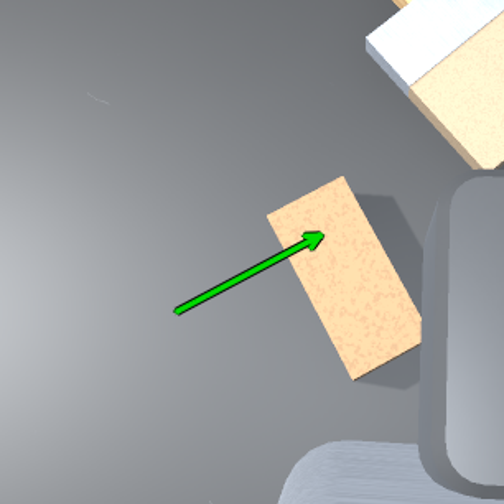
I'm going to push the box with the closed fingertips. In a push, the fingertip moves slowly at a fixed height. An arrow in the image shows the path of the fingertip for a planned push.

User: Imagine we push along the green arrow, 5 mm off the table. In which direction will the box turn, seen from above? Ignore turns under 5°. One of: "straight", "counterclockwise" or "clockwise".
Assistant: clockwise
